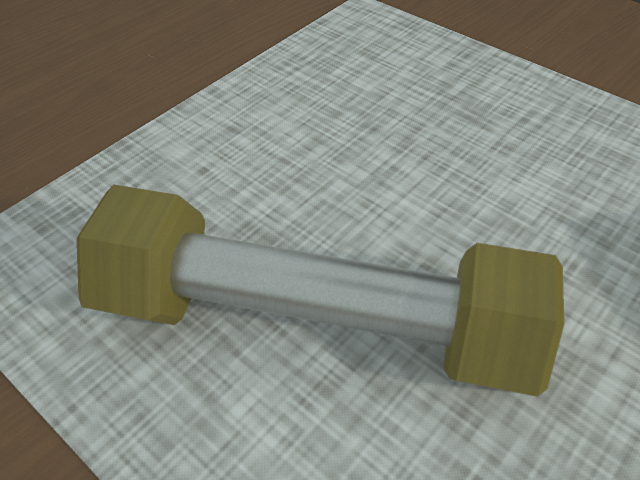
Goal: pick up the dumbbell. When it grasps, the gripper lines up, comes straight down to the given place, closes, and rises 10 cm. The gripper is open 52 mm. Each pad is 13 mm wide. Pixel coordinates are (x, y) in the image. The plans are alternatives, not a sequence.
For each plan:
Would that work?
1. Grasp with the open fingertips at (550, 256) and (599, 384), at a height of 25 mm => No.
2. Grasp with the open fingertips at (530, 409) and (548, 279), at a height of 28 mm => No.
